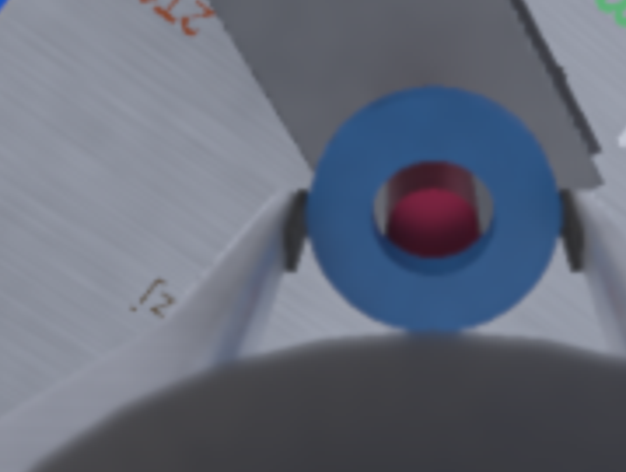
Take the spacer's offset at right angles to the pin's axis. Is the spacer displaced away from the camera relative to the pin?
No
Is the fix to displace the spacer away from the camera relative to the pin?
Yes
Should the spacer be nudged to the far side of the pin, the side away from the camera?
Yes
